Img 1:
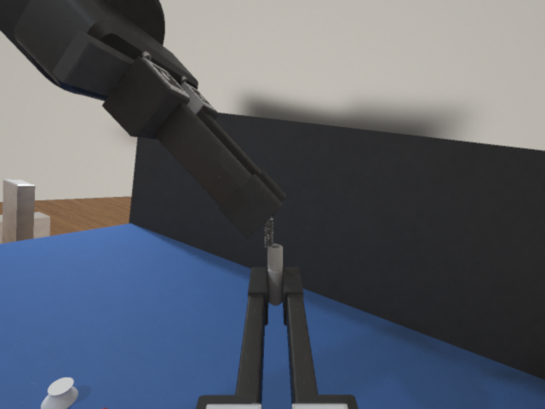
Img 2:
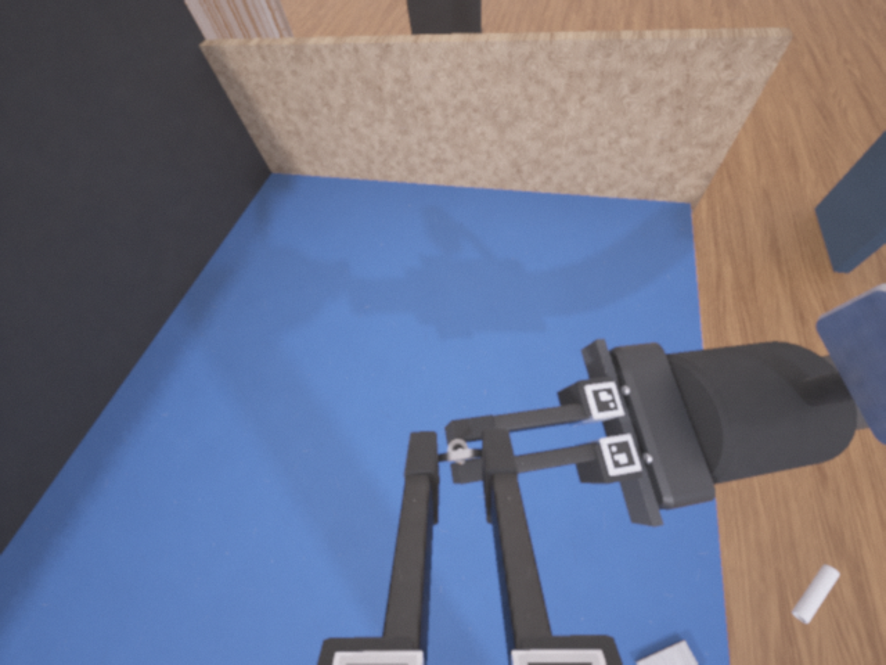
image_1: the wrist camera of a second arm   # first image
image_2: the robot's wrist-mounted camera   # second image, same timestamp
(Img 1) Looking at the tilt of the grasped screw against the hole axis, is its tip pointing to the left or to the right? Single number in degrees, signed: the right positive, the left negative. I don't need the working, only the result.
-1.1
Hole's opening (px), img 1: (275, 246)
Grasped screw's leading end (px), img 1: (268, 246)
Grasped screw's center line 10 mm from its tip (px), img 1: (268, 229)
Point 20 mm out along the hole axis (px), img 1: (274, 212)
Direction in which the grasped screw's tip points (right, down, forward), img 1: [-0.01, 0.98, 0.20]
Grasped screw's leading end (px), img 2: (460, 458)
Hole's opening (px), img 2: (458, 449)
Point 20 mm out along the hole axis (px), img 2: (456, 447)
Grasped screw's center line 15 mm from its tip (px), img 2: (460, 456)
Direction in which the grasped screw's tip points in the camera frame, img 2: [0.04, 0.35, 0.93]
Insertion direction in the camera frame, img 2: [0.07, 0.33, 0.94]
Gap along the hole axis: 0 mm
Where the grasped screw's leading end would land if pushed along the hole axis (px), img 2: (460, 458)
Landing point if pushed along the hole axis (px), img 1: (268, 246)
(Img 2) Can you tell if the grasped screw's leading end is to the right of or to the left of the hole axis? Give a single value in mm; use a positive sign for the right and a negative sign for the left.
1
